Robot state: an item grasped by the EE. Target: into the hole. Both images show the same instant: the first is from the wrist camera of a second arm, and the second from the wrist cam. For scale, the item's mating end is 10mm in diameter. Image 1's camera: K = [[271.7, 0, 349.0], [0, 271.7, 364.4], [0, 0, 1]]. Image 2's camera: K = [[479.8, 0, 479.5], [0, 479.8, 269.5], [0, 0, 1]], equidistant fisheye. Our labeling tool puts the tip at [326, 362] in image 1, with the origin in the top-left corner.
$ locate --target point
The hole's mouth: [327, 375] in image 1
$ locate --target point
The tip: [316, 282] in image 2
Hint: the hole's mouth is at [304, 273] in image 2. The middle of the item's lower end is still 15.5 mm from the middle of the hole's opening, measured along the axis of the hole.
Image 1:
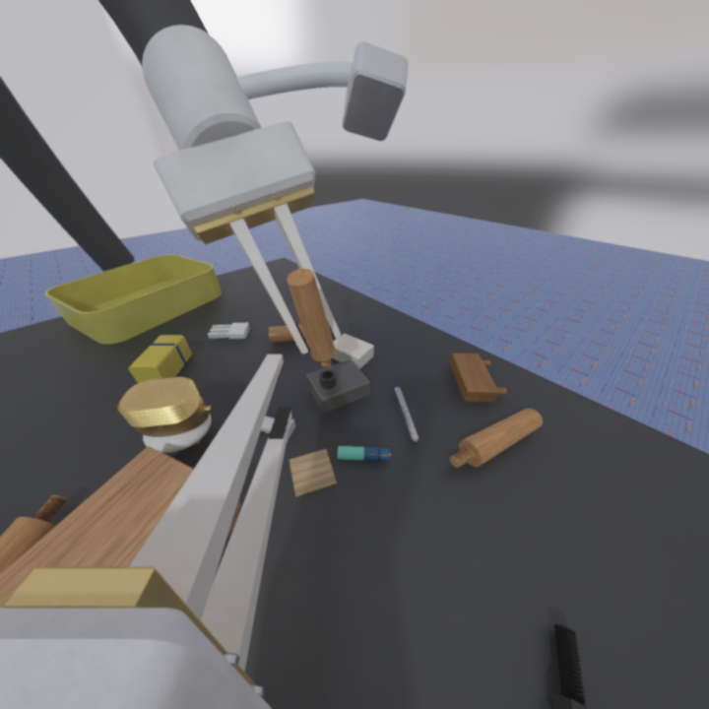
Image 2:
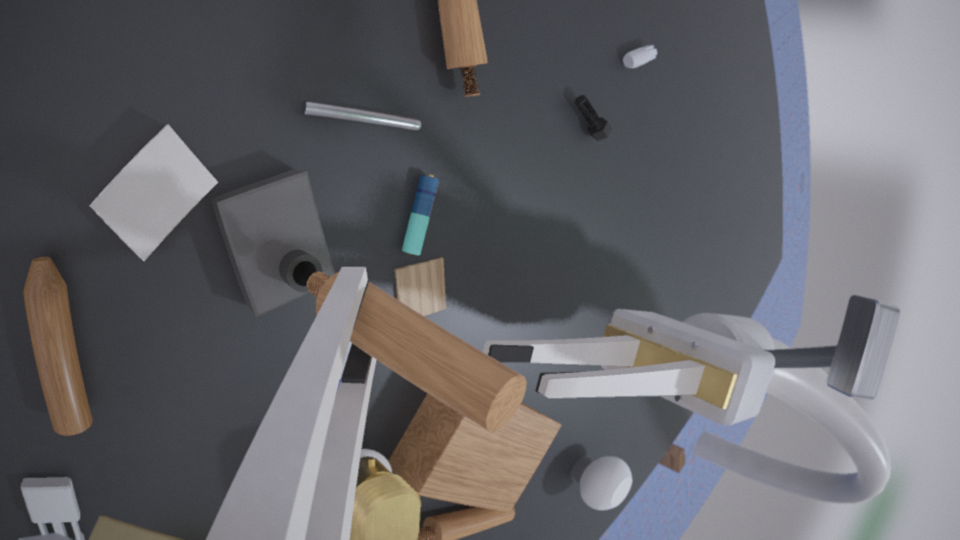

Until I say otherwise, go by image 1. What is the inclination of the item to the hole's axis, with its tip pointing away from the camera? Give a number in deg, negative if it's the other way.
13

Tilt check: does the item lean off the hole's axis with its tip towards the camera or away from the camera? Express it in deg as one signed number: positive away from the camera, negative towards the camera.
13

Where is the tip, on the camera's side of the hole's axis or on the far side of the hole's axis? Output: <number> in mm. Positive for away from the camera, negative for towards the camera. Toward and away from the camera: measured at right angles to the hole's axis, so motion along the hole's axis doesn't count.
0.4

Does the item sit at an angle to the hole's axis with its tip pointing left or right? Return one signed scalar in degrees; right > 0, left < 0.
8

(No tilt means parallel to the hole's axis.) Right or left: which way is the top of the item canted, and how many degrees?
Left, 8 degrees
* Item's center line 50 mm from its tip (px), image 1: [315, 326]
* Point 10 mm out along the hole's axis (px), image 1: [327, 367]
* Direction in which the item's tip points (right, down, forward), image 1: [0.12, 0.60, 0.79]
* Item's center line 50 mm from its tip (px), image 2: [395, 335]
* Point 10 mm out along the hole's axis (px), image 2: [312, 279]
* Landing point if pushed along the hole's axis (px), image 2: [304, 273]
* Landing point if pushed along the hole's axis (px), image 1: [327, 374]

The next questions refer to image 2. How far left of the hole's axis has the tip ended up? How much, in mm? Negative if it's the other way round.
0.4
